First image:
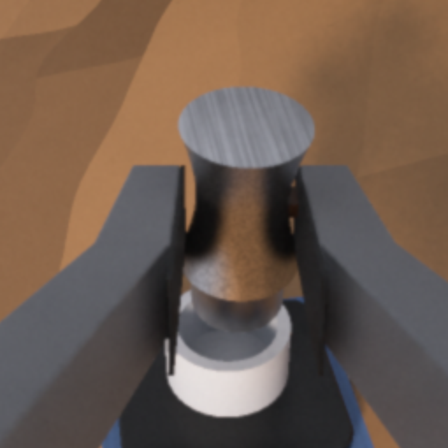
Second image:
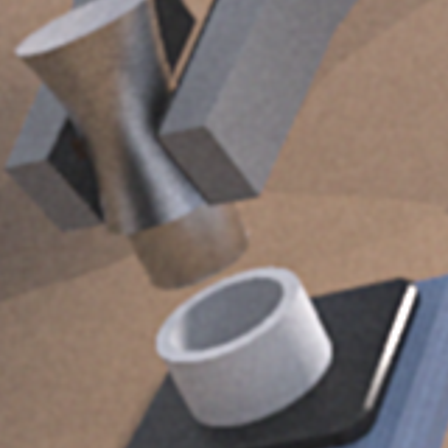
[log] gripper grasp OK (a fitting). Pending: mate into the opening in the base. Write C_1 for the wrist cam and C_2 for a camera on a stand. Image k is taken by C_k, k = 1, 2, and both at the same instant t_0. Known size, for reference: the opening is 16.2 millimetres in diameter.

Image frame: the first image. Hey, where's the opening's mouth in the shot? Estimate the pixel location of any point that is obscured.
[227, 324]
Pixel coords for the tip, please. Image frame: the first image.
[236, 299]
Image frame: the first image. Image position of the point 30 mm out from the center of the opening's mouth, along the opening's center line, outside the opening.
[228, 172]
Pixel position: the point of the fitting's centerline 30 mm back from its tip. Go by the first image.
[245, 146]
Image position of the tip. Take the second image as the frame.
[201, 262]
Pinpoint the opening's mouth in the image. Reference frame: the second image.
[227, 313]
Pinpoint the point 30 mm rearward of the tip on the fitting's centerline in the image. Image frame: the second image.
[96, 47]
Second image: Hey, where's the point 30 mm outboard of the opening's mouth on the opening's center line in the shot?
[121, 110]
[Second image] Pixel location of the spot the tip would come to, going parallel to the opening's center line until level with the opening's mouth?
[224, 307]
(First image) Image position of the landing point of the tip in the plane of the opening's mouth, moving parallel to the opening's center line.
[236, 331]
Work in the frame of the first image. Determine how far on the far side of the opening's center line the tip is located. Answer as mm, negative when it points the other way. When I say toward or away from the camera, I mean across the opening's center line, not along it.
-1.7
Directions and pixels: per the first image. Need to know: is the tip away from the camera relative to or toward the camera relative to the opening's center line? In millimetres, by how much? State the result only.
Toward, 1.7 mm
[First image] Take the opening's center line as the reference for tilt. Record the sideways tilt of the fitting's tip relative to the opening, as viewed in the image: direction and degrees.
Left, 2°
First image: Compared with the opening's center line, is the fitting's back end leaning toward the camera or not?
Yes
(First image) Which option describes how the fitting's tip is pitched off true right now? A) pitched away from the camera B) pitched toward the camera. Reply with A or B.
A
